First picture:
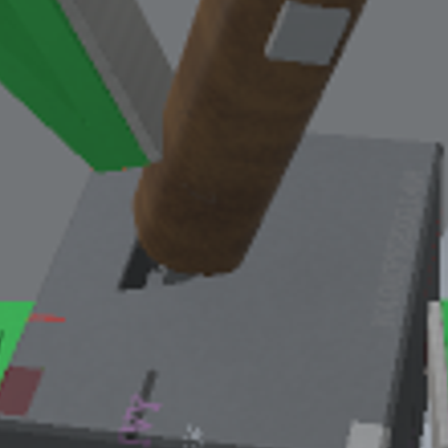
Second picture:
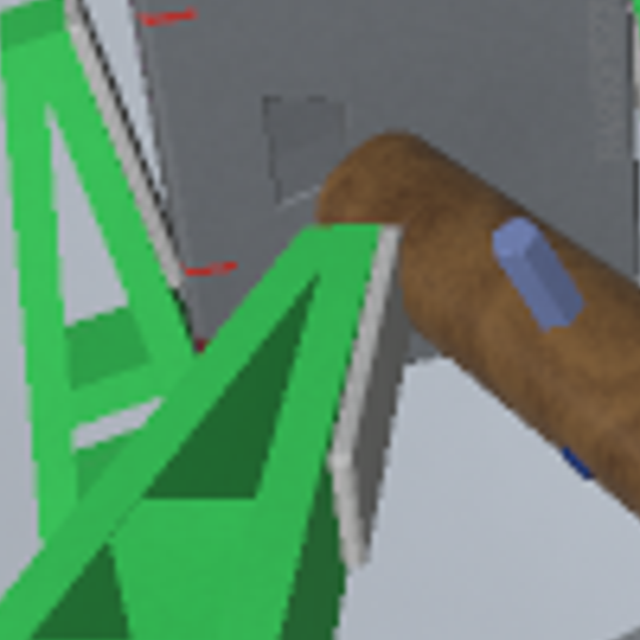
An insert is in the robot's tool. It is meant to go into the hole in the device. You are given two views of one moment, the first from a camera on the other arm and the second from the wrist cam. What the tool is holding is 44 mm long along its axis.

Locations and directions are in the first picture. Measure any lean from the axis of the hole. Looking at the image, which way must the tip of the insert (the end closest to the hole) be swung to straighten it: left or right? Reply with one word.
right
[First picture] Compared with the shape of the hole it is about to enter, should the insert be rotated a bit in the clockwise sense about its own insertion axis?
Yes
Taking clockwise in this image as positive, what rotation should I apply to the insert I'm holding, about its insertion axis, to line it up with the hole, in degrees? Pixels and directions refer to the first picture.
+23°
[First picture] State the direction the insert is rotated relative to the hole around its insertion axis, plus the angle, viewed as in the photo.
counterclockwise, 23°
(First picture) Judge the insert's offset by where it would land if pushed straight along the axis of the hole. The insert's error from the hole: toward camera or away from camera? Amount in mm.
Toward camera, 2.3 mm.
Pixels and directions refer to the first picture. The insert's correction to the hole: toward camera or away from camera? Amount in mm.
Away from camera, 2.3 mm.
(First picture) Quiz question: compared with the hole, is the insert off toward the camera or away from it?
Toward it
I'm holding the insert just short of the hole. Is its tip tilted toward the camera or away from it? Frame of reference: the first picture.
Away from the camera.
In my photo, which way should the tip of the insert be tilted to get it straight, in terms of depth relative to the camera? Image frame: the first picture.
Toward the camera
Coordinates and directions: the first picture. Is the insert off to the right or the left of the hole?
It's off to the right.
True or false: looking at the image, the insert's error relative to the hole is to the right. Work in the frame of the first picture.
True
